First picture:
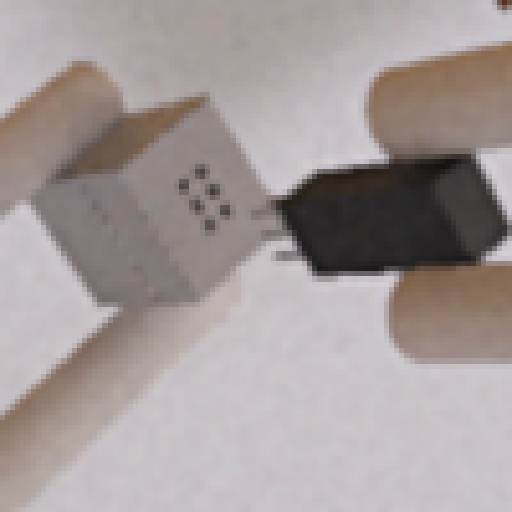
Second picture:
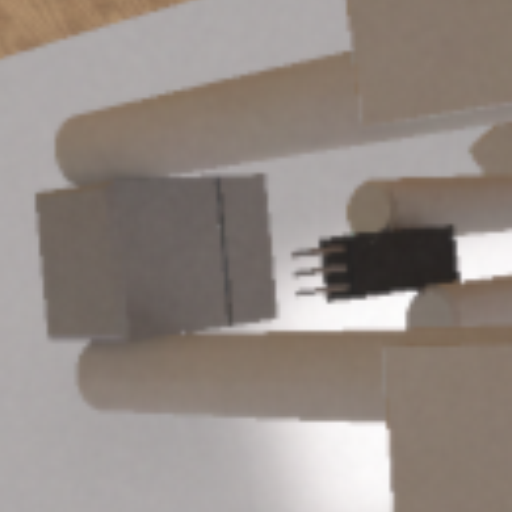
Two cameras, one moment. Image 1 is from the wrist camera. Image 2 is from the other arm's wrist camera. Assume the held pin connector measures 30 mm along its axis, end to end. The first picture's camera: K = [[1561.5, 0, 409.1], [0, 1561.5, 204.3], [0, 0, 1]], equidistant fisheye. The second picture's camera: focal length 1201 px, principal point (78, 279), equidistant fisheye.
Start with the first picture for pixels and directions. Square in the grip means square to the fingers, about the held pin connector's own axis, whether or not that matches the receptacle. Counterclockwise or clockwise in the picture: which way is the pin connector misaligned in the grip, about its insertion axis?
counterclockwise

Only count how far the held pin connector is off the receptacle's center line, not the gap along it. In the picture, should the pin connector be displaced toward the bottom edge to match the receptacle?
No

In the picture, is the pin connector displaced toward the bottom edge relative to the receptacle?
Yes
